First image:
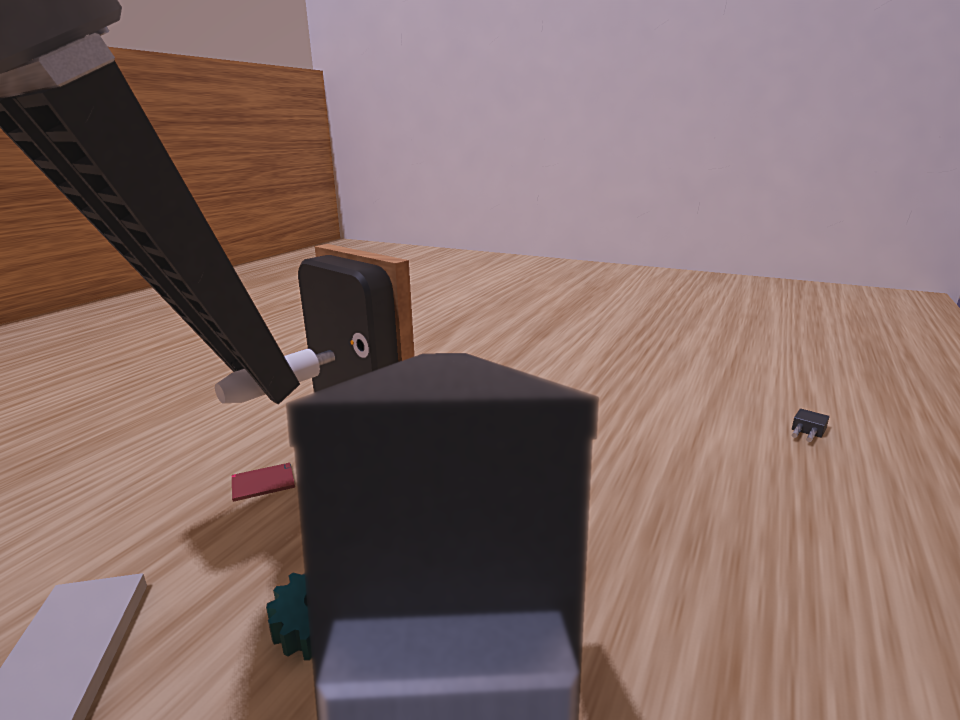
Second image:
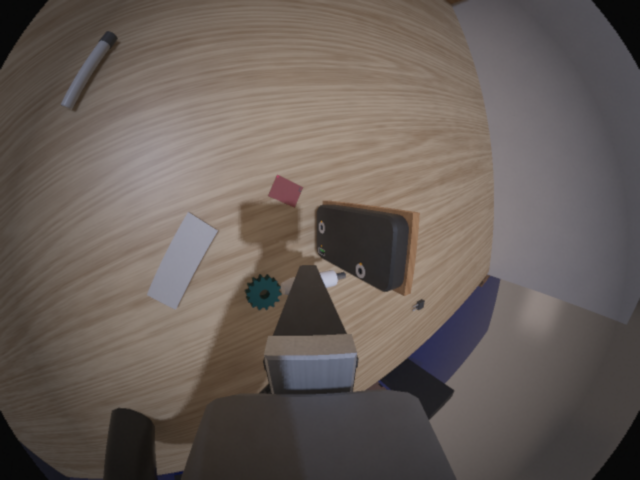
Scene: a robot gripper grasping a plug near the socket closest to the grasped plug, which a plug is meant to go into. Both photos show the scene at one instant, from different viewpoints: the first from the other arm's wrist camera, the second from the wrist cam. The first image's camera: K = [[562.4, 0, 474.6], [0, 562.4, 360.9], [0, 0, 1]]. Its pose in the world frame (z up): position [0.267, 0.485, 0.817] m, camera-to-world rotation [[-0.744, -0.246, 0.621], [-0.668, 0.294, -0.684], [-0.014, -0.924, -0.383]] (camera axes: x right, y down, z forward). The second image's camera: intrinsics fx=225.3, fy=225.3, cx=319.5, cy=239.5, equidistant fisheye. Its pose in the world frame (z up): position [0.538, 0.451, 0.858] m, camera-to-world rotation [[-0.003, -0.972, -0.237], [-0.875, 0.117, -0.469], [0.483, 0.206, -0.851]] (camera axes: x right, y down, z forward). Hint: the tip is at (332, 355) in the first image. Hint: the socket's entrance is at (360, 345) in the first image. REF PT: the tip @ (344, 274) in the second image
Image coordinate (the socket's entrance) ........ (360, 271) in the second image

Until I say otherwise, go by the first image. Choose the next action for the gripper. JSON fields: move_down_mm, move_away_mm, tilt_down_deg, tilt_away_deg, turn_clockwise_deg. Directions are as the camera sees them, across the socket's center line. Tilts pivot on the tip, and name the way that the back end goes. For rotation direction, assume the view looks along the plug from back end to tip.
{"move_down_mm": -0.3, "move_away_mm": 0.0, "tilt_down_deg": 0, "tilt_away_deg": 0, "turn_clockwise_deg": 0}
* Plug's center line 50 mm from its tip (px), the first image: (223, 392)
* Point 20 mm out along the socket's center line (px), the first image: (323, 357)
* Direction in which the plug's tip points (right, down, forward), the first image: [0.67, -0.29, 0.68]
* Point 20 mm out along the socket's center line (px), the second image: (340, 276)
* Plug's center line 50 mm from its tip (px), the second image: (284, 288)
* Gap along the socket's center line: 15.3 mm
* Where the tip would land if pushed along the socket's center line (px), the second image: (360, 271)
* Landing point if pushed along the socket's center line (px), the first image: (360, 345)
